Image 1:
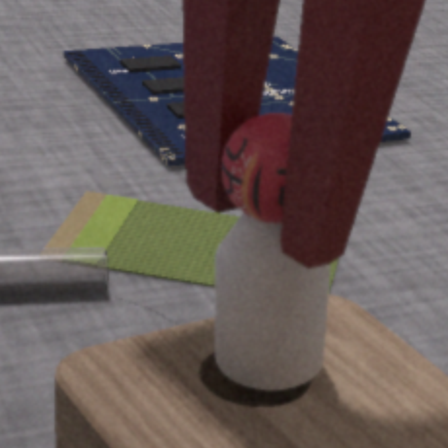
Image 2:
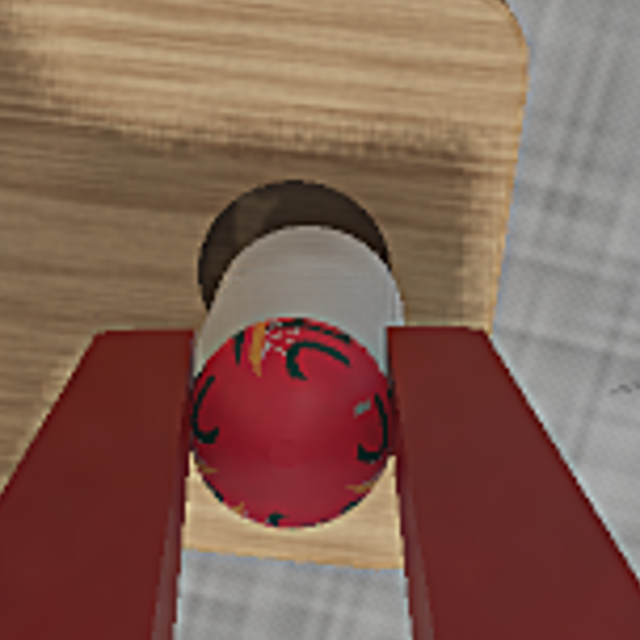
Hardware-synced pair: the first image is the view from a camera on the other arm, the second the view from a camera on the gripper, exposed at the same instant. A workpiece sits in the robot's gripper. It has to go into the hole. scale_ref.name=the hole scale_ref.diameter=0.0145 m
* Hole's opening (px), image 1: (255, 375)
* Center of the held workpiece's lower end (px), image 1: (269, 358)
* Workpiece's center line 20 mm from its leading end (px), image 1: (274, 226)
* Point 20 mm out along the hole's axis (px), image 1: (269, 235)
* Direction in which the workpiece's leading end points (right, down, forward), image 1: [-0.02, 0.78, 0.62]
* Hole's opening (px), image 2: (294, 272)
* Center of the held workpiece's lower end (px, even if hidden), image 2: (308, 316)
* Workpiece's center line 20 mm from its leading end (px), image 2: (296, 387)
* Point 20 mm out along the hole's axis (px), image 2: (289, 369)
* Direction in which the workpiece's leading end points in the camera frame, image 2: [0.04, -0.14, 0.99]
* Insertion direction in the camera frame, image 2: [0.00, -0.25, 0.97]
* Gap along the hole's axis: 0.9 mm
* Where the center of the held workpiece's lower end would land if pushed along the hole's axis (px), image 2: (308, 312)
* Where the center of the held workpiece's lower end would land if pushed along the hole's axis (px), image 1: (269, 364)
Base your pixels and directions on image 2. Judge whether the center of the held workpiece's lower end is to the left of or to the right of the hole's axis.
Right
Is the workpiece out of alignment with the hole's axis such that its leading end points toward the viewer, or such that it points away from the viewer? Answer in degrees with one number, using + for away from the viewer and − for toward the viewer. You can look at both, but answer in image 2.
6
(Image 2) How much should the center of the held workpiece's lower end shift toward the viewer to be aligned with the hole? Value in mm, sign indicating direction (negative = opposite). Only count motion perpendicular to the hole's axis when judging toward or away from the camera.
3.1
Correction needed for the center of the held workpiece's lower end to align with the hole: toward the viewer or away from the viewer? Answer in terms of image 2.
Toward
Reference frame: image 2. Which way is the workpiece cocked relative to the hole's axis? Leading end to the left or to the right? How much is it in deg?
2° right
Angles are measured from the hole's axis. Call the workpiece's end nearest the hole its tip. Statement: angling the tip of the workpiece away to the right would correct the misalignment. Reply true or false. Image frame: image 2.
false
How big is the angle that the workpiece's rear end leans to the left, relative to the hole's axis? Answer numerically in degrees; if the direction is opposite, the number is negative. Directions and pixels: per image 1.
3
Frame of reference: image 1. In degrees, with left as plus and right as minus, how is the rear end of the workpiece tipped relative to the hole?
+3°
